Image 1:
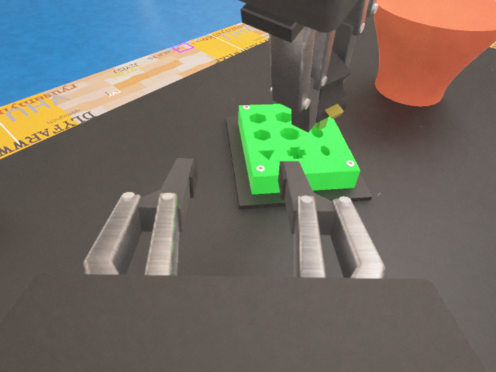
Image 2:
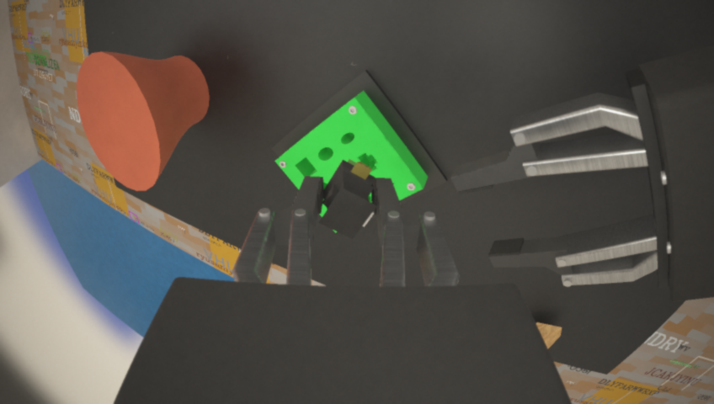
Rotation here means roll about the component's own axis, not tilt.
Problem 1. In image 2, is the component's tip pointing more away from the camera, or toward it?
away
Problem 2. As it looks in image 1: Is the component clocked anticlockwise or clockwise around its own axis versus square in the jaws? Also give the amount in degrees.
clockwise, 29 deg
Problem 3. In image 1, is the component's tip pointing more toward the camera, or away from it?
away
